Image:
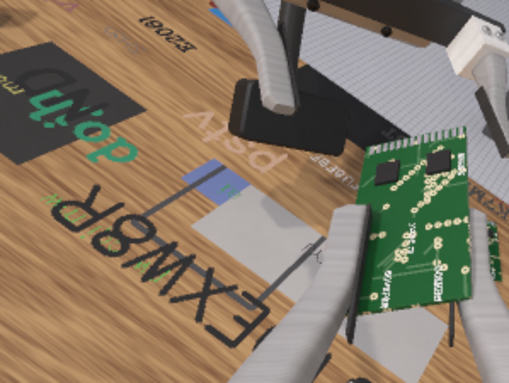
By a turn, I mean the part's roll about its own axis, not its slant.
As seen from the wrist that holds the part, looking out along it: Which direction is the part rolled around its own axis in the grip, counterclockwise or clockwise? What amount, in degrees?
18° counterclockwise

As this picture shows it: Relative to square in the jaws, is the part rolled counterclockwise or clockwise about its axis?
Counterclockwise
